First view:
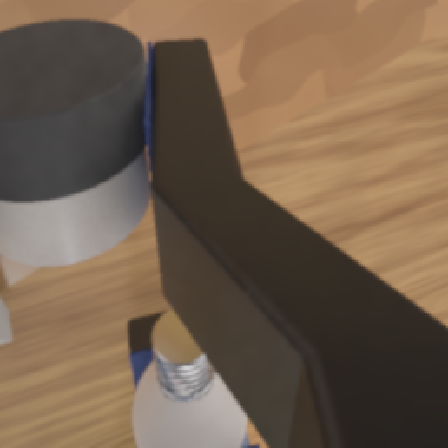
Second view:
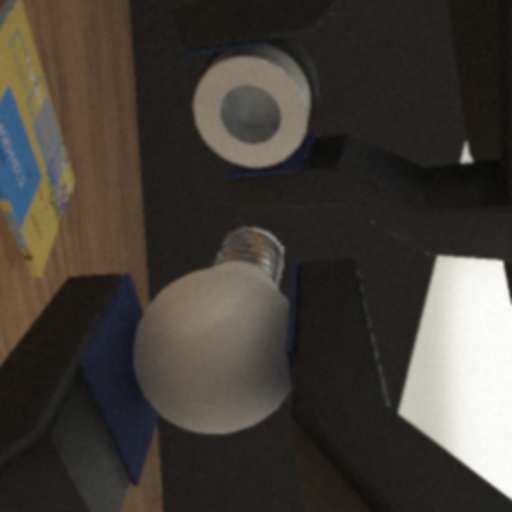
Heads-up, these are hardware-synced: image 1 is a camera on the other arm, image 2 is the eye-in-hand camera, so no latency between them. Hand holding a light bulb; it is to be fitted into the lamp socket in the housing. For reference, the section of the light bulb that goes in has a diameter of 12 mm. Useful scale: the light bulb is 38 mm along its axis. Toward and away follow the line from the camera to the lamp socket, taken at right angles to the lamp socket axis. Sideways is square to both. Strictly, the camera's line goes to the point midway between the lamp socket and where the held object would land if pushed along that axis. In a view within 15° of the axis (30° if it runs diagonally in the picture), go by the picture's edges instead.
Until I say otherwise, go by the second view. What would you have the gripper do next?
Tilt the light bulb's tail end 2° right, pivoting on its leading end. Move the light bulb 9 mm left and 13 mm towards the camera. Then guide it straight in.
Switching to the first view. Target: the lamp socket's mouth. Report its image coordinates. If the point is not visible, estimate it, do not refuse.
(71, 202)
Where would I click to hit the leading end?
(183, 333)
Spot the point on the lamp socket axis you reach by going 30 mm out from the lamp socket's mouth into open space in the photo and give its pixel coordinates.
(97, 325)
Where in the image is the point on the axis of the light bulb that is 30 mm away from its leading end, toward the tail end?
(190, 419)
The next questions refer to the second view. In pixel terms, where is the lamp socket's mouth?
(250, 115)
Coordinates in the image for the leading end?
(253, 252)
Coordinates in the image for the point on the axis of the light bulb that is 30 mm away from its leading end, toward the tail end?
(215, 366)
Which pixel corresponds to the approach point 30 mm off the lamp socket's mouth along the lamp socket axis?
(227, 171)
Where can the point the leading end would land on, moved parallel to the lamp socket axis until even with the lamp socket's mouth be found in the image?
(272, 177)
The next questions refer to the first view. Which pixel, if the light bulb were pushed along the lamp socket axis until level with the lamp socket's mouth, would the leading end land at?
(169, 198)
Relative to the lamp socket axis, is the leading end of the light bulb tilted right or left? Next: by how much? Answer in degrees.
0°
